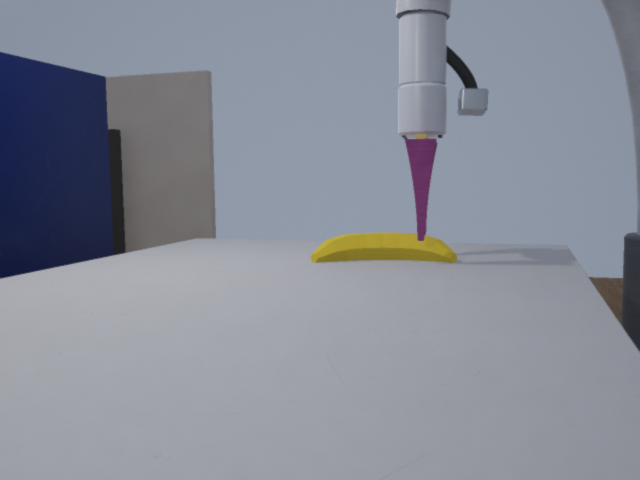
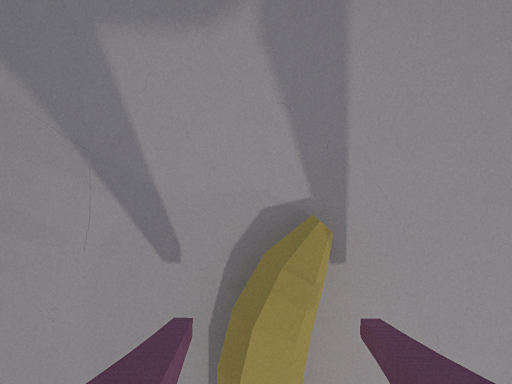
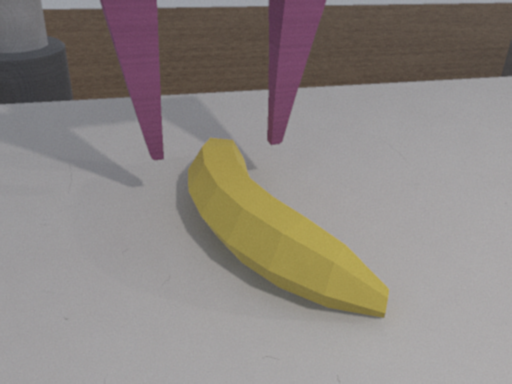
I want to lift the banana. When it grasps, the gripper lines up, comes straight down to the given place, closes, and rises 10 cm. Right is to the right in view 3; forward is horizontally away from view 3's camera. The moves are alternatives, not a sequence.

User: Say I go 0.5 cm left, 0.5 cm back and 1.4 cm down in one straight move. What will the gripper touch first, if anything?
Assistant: Nothing

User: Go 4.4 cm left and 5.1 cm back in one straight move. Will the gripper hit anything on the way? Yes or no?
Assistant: Yes

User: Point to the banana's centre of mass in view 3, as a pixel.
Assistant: [248, 207]
